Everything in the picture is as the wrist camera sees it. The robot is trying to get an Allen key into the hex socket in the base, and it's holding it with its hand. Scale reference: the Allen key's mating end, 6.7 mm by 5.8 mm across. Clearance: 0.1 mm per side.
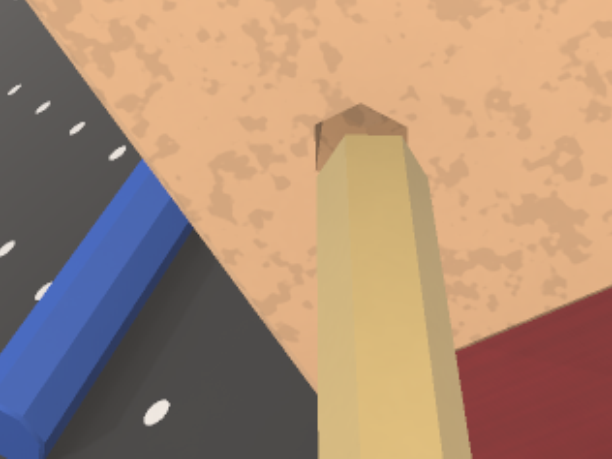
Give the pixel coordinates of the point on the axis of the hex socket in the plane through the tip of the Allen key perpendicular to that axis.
[356, 209]
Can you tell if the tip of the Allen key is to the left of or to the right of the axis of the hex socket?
right
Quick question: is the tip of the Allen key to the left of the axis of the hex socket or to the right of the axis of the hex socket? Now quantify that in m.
right, 0.0008 m
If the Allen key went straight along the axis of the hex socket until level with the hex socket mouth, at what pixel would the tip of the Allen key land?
[375, 115]
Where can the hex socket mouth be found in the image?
[361, 148]
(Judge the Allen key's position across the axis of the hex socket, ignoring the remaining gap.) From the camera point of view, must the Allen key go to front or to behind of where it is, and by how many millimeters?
To behind, 2.7 mm
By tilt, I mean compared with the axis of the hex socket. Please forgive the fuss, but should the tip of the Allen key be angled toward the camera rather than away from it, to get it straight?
Yes
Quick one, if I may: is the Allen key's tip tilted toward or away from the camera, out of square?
Away
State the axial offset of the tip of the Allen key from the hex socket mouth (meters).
0.0066 m
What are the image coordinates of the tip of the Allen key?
[371, 173]
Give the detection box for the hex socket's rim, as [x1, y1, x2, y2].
[314, 105, 407, 191]
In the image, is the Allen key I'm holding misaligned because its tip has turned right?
No
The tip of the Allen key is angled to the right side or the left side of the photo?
It is angled to the left side.
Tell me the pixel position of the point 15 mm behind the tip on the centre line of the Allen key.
[385, 341]
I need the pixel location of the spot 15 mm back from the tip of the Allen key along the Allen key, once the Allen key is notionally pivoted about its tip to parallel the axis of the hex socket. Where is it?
[360, 350]
